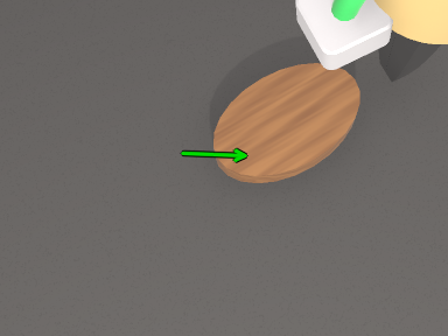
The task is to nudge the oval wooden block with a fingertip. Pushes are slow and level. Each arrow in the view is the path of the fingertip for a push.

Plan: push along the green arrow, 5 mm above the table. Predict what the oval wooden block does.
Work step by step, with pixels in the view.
The push goes from (183, 153) to (245, 155).
In the view, it goes mostly right.
The center of mass is at (287, 122).
The push's line passes below the center of mass.
Pushing right, below the center of mass, turns it counterclockwise.
Answer: It slides, and turns counterclockwise by about 15° (seen from above).
